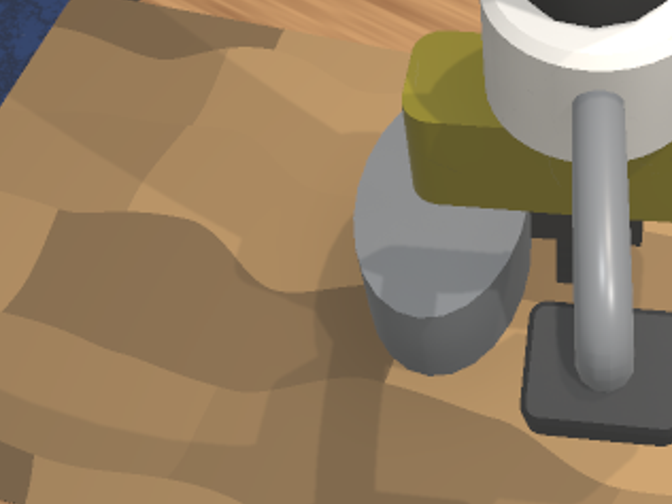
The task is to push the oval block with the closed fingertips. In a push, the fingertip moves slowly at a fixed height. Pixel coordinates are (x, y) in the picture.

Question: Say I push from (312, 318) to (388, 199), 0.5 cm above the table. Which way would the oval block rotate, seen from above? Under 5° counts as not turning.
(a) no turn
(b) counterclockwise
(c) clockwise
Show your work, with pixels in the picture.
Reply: In the picture, it goes mostly up.
The center of mass is at (446, 227). Projected to the push's height, it's at (449, 251).
The push's line passes left of the center of mass.
Pushing up, left of the center of mass, turns it clockwise.
Answer: c
